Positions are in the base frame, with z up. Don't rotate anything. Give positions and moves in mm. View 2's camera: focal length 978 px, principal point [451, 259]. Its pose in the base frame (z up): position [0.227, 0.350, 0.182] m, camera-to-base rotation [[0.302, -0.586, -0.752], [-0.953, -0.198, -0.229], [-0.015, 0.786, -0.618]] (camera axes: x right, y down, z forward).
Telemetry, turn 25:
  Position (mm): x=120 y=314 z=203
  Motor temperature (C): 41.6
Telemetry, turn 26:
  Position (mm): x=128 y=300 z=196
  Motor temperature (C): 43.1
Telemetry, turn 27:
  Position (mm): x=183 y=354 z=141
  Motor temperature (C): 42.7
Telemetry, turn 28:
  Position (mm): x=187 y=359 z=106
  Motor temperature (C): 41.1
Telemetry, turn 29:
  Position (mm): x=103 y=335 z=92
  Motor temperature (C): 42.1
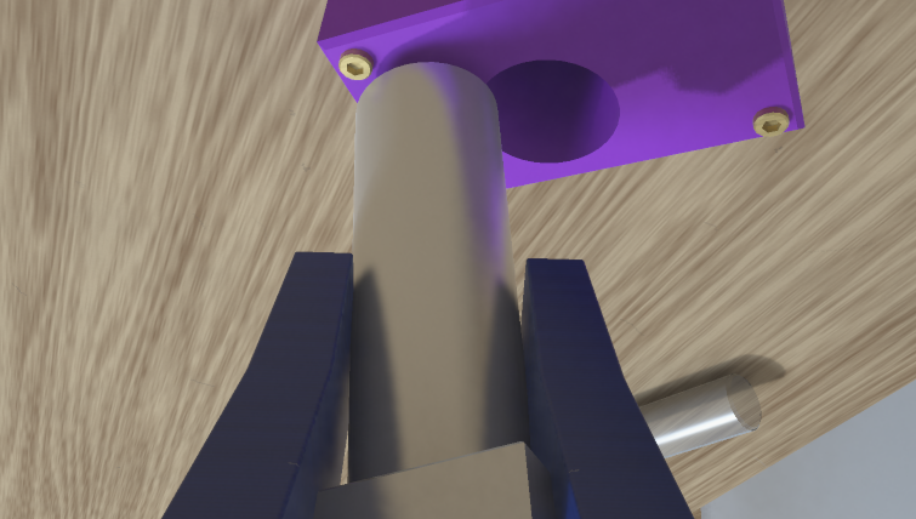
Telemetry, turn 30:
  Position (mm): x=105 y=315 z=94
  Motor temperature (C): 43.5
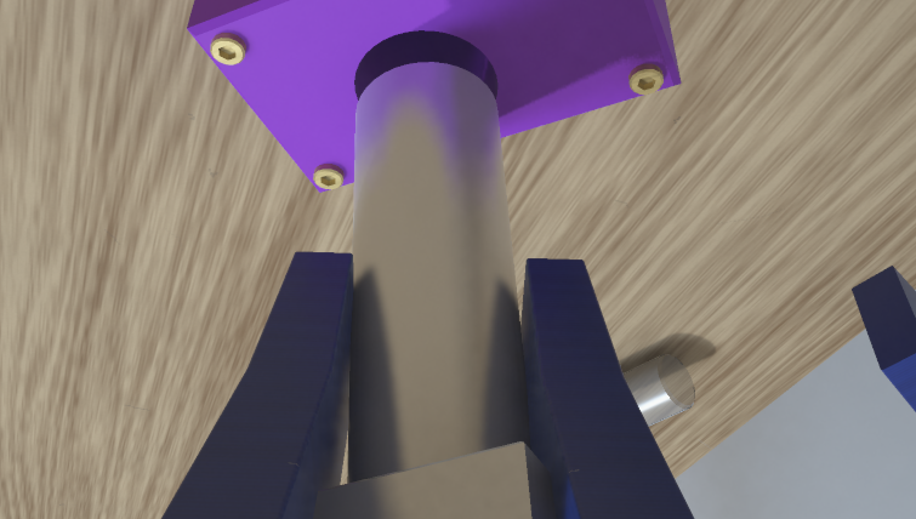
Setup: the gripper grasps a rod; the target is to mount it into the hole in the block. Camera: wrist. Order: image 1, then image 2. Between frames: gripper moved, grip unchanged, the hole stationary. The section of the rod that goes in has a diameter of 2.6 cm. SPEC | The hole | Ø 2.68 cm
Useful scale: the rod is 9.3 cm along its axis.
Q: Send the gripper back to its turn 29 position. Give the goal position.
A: x=103 y=335 z=92
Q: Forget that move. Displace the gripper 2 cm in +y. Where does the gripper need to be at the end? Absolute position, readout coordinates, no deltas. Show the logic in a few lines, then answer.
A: Now at x=105 y=315 z=94
Move by x=0 y=20 z=0
x: 105 + 0 = 105
y: 315 + 20 = 335
z: 94 + 0 = 94
=> x=105 y=335 z=94
